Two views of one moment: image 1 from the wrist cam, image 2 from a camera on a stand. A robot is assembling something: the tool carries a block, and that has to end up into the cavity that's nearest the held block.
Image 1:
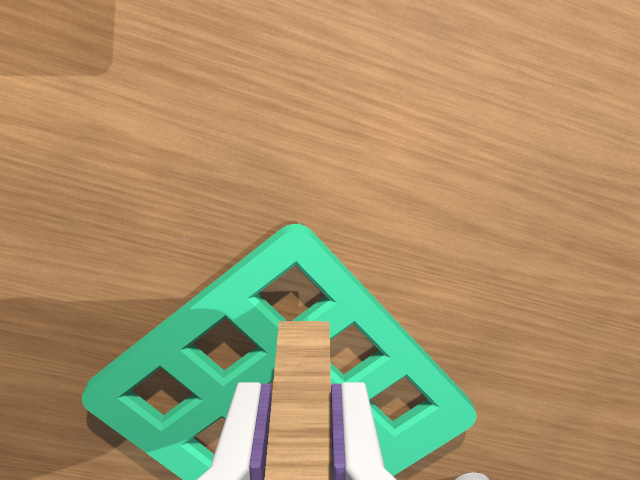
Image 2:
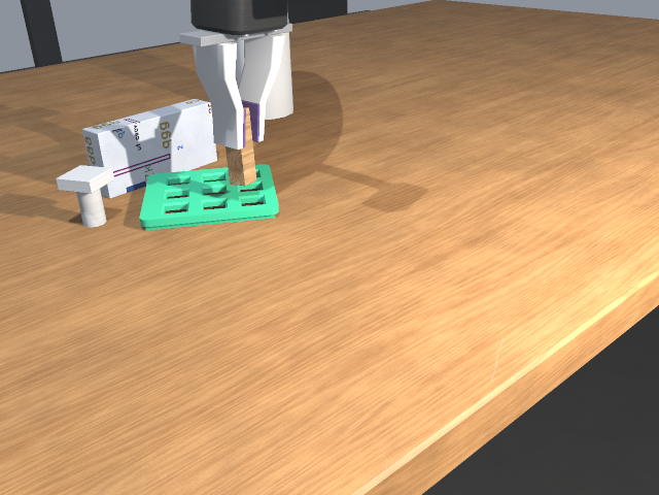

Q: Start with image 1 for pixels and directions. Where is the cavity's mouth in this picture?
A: (292, 300)
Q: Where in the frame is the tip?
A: (304, 339)
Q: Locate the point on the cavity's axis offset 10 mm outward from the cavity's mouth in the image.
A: (293, 318)
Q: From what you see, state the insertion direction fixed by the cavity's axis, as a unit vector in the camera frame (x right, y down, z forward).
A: [-0.07, -0.44, 0.89]
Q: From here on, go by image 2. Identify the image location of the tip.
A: (243, 182)
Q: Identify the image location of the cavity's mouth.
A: (252, 200)
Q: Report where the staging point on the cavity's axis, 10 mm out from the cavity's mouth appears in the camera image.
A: (251, 188)
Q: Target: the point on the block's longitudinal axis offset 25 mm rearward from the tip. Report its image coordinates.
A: (239, 150)
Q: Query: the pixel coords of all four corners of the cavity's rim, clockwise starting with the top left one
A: (240, 197), (262, 195), (263, 203), (241, 205)
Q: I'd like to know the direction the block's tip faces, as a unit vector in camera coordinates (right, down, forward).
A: [0.06, 0.93, 0.36]
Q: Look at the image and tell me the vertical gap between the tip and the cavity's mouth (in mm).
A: 14.7 mm
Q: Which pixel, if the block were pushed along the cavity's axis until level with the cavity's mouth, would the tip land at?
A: (245, 200)
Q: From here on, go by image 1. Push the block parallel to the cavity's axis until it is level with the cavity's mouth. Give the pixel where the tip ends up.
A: (302, 312)
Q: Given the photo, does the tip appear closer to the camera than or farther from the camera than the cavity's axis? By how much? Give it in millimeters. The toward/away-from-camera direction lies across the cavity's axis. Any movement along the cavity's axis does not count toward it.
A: farther, 4.5 mm
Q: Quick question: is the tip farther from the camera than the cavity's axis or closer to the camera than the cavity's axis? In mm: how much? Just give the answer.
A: farther, 4.5 mm
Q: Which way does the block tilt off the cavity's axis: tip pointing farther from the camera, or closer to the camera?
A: closer
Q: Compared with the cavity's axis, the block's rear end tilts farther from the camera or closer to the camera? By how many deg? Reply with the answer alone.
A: farther, 4°
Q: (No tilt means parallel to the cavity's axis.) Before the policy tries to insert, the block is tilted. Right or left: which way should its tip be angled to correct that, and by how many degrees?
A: Left, 4 degrees
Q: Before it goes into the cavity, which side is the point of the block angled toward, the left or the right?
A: It's angled toward the right.
